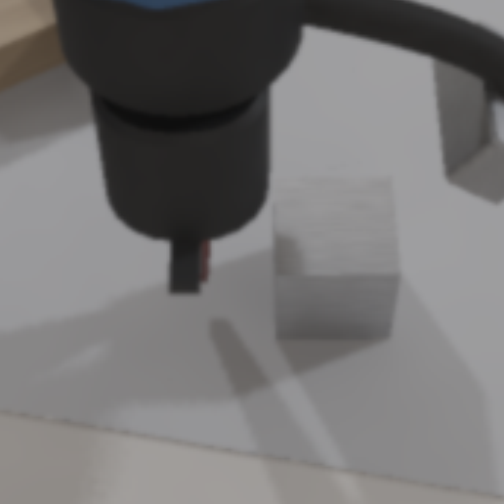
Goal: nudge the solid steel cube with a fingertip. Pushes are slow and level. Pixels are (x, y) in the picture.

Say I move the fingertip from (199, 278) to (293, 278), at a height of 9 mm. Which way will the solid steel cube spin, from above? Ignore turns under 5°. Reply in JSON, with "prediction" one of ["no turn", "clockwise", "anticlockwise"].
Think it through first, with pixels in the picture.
In the picture, it goes mostly right.
The center of mass is at (332, 259). Projected to the push's height, it's at (331, 277).
The push's line passes through the center of mass.
Pushing right, through the center of mass, slides it with almost no turn.
Answer: {"prediction": "no turn"}
